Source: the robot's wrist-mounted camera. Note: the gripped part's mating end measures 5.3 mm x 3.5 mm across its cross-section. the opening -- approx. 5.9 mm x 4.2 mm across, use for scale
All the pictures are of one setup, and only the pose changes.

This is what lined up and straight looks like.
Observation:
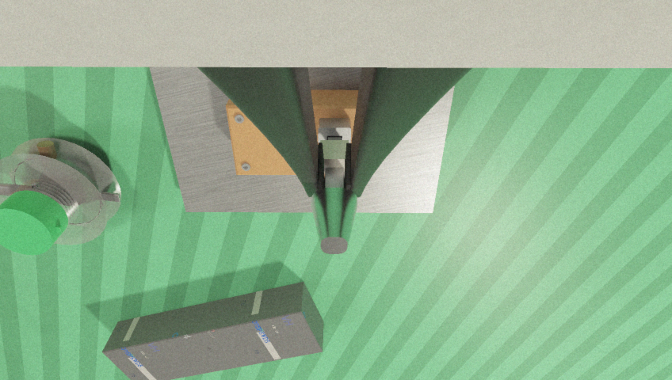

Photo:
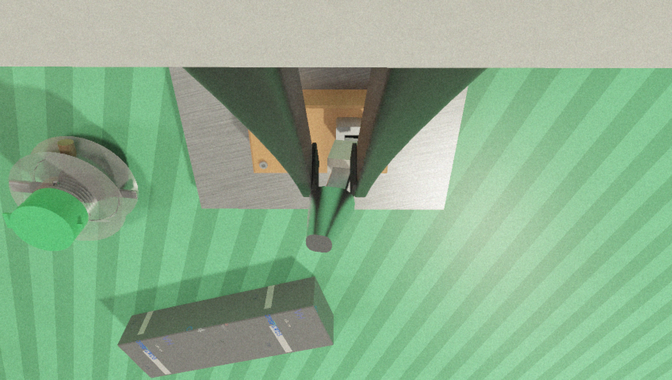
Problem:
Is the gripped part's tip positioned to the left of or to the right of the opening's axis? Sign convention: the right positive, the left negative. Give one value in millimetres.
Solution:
-0.1

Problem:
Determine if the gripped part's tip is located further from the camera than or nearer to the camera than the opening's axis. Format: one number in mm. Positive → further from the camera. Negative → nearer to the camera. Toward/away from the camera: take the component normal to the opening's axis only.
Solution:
-1.4

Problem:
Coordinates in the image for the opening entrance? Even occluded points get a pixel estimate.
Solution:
[351, 139]

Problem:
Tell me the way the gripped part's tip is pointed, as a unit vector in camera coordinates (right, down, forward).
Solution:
[0.18, -0.54, 0.82]

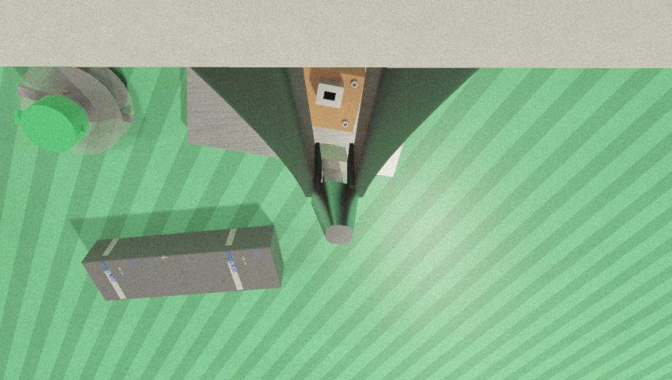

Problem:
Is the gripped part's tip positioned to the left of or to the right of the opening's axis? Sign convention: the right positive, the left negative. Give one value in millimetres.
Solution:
+0.2

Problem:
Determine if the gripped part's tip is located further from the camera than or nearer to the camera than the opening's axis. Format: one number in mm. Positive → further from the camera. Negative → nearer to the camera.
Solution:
+1.2

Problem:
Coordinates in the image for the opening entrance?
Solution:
[329, 95]

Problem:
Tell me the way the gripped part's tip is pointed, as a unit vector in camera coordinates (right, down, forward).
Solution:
[-0.06, -0.46, 0.88]
